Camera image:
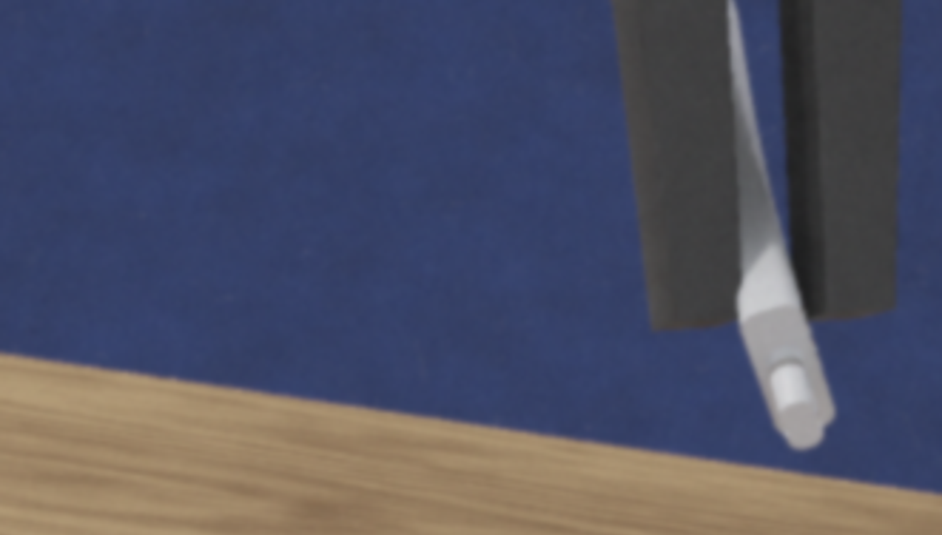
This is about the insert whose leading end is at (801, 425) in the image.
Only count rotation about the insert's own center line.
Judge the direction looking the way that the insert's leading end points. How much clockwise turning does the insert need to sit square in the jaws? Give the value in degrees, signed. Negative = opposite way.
-19
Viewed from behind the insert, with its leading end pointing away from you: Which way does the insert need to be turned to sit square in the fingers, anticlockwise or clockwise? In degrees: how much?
Anticlockwise, 19°
